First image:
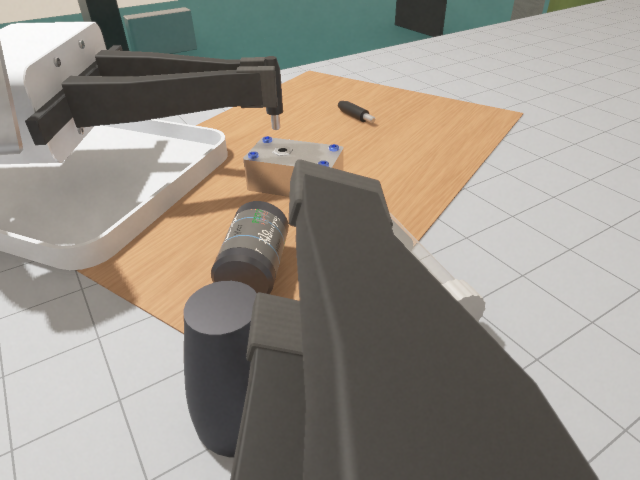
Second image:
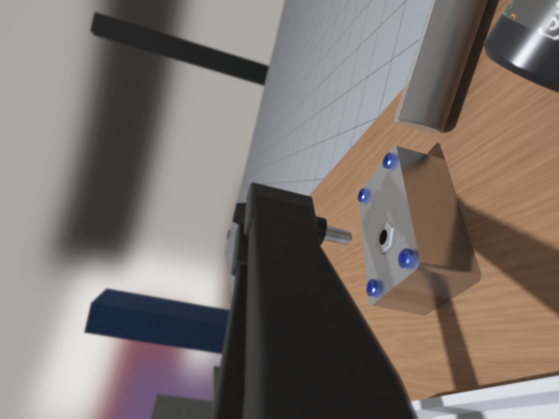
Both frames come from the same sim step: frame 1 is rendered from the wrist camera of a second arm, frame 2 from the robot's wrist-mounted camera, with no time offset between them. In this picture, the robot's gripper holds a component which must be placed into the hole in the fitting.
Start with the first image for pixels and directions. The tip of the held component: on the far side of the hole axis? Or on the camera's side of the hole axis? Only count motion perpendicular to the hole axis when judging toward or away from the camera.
Far side

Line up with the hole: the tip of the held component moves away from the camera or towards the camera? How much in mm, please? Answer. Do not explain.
2.1 mm towards

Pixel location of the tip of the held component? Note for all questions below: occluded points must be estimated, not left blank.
[276, 128]

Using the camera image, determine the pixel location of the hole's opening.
[282, 150]

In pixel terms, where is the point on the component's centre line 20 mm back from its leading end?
[273, 97]

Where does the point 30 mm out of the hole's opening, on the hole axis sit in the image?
[279, 104]

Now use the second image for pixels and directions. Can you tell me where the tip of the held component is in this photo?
[349, 238]

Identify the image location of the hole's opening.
[383, 237]

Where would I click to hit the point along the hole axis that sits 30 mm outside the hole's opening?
[308, 219]

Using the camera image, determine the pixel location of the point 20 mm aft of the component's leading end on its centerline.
[298, 226]

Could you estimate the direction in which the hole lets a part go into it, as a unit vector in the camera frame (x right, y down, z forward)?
[0.96, 0.22, 0.19]

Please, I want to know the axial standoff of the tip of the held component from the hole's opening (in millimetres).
13.6

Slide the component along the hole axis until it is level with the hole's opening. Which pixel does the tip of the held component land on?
[383, 246]

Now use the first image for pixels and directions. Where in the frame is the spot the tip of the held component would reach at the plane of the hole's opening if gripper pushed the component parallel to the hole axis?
[277, 148]
